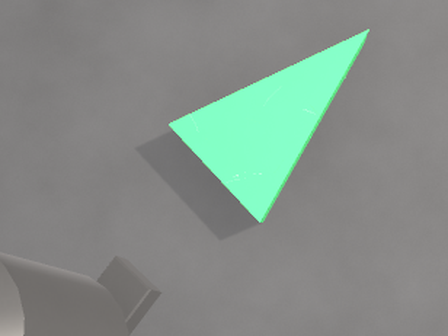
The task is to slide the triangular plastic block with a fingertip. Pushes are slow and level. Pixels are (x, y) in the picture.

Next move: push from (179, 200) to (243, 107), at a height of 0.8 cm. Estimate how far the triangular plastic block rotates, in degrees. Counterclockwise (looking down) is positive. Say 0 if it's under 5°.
-36
